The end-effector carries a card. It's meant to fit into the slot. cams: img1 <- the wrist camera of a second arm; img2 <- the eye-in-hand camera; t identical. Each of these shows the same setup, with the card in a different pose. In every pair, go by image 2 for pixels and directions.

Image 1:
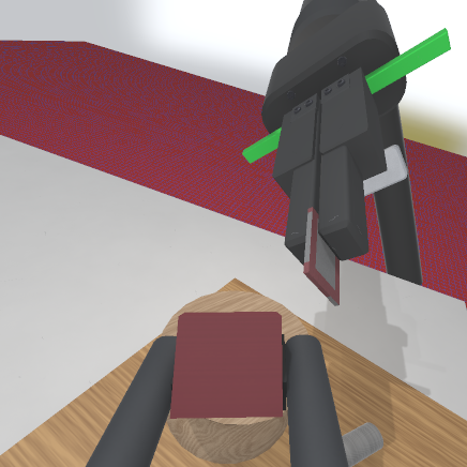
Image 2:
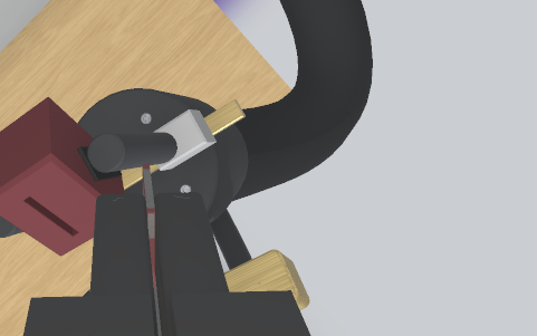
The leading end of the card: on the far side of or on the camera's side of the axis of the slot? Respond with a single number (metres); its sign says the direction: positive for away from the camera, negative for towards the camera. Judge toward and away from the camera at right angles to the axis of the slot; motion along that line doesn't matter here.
-0.014
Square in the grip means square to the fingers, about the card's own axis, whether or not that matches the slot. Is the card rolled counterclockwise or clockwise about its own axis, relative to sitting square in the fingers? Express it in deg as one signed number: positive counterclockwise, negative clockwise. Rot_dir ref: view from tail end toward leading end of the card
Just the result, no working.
0
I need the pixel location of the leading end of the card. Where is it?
(146, 198)

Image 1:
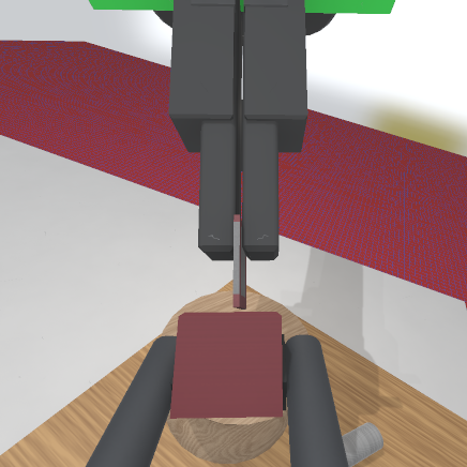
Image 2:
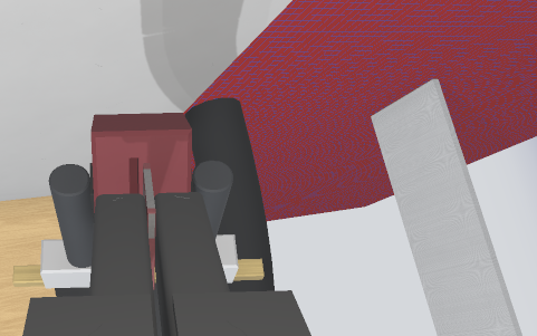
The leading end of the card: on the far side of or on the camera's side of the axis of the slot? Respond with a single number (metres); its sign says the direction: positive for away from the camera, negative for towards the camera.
0.000
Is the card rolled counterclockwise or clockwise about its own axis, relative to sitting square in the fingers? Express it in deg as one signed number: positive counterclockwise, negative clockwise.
-1
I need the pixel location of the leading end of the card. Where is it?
(145, 198)

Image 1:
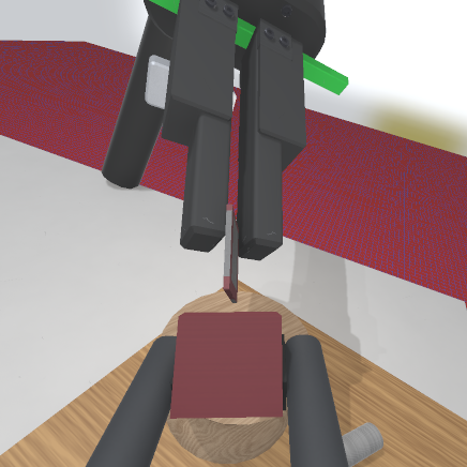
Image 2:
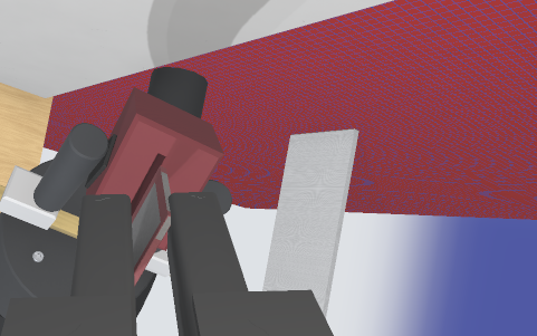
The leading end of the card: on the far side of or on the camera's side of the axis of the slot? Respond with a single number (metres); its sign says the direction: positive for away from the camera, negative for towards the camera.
0.000
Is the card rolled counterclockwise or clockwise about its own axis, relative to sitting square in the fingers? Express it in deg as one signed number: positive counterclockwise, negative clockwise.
-27
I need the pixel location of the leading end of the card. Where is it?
(145, 198)

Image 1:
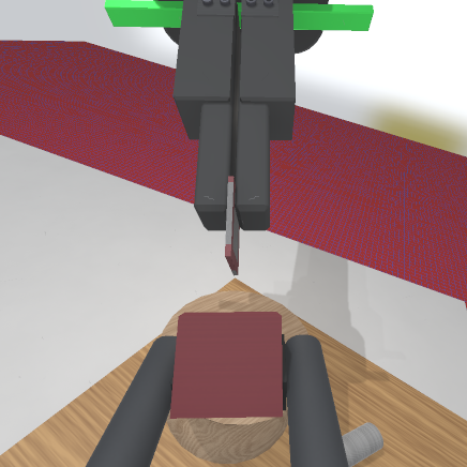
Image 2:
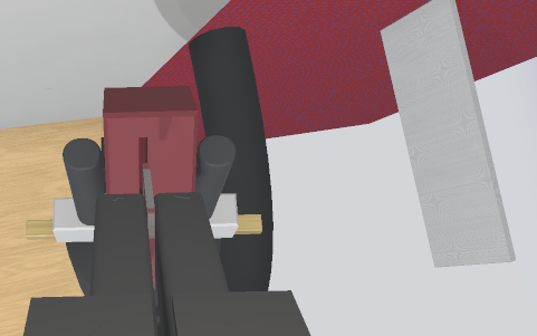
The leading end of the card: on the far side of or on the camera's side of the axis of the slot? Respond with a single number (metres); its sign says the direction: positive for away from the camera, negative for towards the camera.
0.000
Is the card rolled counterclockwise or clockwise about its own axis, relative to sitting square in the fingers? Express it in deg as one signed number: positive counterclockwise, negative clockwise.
0
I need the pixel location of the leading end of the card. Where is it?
(146, 198)

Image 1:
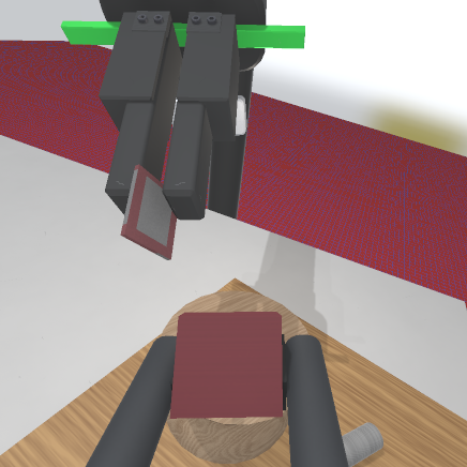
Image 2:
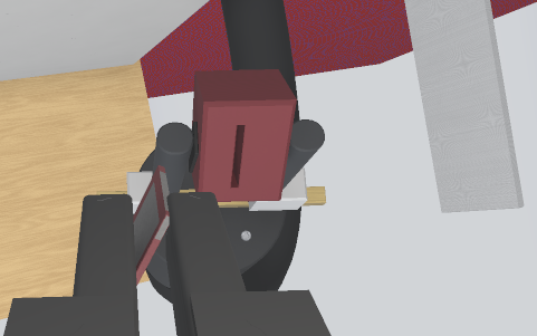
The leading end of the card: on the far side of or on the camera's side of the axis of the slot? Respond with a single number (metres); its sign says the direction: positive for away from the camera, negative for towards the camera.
-0.009
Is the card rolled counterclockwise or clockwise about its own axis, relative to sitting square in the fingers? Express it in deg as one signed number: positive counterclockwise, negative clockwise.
-24
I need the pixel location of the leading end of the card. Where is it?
(145, 198)

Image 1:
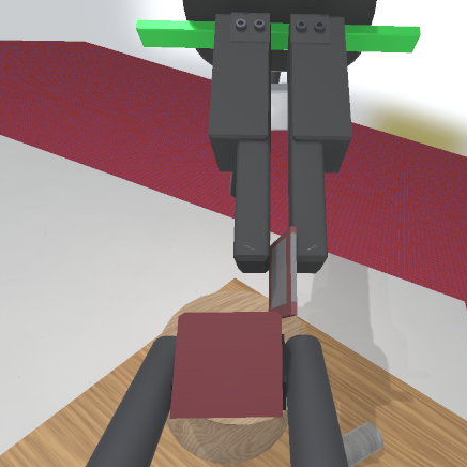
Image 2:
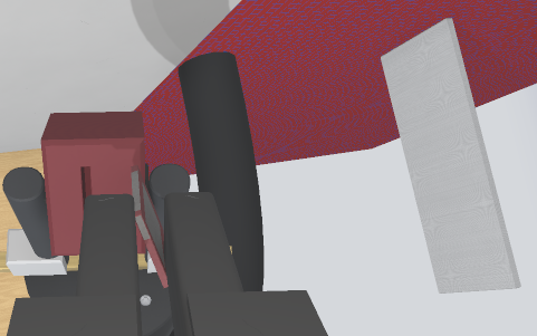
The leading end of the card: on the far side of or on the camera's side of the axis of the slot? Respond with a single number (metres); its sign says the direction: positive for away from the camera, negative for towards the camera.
-0.002
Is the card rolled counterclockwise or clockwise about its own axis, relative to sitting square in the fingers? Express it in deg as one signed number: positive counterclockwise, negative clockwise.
19
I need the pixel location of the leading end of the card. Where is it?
(147, 198)
